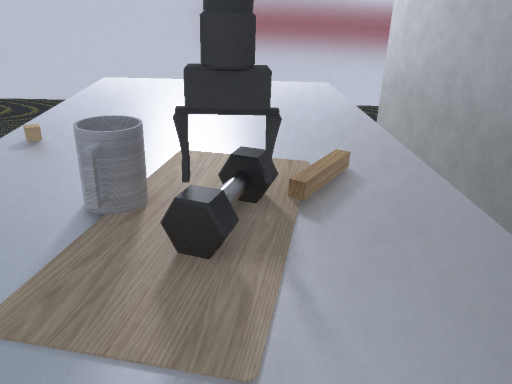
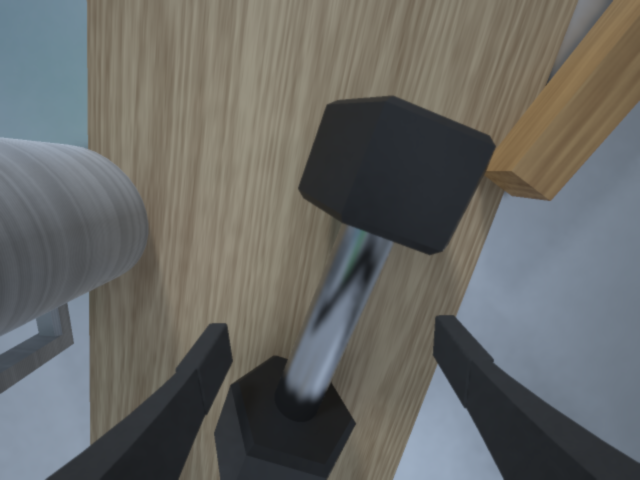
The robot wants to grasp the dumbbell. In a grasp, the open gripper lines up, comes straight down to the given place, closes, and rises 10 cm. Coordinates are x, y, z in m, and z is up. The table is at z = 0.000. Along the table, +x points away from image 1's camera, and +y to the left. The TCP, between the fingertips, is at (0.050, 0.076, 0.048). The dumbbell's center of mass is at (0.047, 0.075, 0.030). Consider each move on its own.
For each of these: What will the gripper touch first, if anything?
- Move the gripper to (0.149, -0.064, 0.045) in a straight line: The dumbbell
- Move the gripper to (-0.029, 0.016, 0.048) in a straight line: The dumbbell
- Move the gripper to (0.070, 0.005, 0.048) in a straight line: Nothing
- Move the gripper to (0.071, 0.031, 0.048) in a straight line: Nothing
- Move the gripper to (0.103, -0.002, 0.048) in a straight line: The dumbbell
